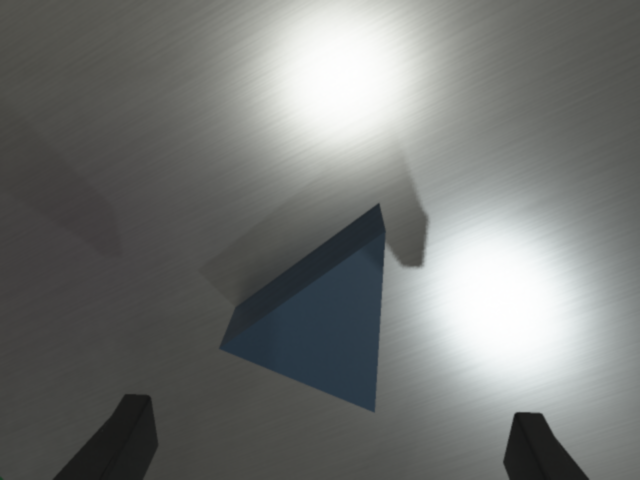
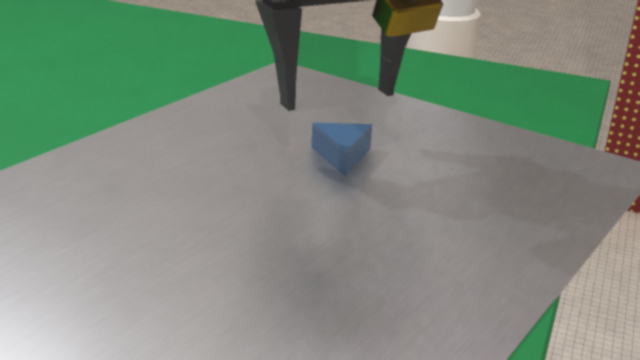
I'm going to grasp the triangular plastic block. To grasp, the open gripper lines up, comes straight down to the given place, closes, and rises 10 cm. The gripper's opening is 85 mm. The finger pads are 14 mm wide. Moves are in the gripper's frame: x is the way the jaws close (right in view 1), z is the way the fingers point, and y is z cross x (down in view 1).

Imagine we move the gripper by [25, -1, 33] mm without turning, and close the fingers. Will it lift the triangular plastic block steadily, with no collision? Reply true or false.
false

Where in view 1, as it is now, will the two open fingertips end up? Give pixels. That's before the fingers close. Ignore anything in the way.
[275, 343] and [557, 355]

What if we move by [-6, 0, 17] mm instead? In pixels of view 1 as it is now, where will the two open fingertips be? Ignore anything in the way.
[156, 373] and [463, 387]
